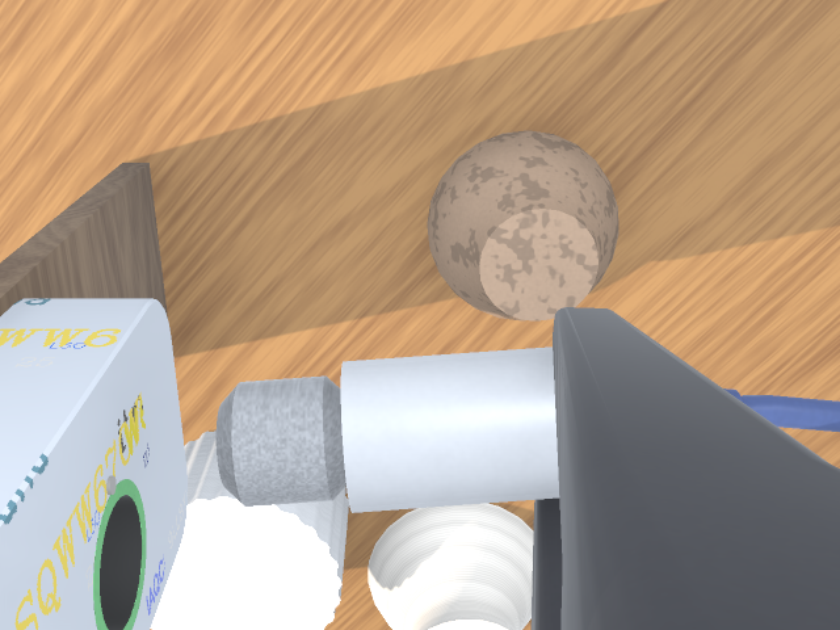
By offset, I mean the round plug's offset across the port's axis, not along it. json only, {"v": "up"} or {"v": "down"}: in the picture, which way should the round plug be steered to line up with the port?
{"v": "down"}

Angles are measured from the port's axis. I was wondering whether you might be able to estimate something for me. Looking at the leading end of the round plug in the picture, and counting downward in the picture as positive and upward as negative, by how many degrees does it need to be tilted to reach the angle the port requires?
-4°
